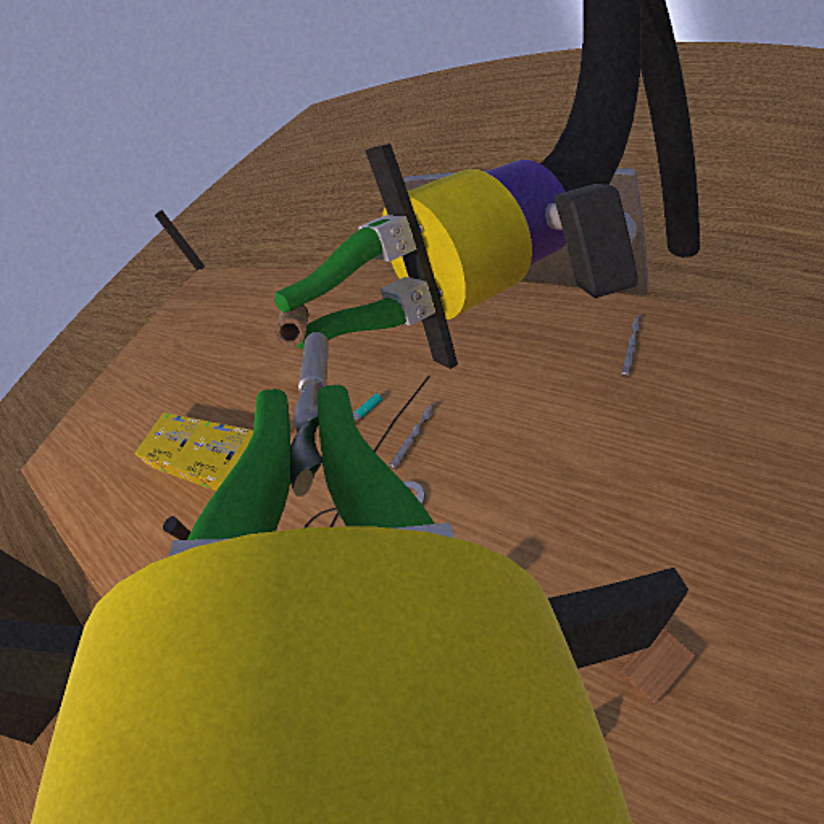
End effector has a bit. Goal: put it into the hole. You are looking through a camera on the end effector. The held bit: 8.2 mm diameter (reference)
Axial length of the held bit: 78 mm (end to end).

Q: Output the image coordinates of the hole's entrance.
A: (290, 332)
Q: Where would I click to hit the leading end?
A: (316, 342)
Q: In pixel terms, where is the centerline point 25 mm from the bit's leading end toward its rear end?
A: (313, 373)
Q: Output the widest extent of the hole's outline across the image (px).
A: 19
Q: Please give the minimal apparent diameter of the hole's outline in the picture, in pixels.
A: 18
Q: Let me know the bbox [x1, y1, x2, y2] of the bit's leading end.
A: [307, 333, 326, 350]
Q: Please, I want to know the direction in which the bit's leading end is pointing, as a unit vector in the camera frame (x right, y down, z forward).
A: [0.09, -0.50, 0.86]
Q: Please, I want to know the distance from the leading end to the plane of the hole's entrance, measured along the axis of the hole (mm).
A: 38.9
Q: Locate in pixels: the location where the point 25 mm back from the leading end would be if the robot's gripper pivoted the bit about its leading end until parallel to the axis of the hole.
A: (312, 373)
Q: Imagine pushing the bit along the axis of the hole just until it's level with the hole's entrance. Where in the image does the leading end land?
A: (321, 306)
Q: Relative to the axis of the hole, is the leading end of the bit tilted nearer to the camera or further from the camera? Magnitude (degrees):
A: 0°
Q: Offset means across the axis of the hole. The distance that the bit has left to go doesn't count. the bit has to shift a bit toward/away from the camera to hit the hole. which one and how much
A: away, 14.8 mm
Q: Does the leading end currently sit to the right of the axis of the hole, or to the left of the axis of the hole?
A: right
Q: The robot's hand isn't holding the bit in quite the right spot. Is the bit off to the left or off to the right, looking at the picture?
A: It's off to the right.
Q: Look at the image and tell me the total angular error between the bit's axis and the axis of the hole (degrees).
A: 1
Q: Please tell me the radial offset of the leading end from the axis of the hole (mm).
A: 18.3
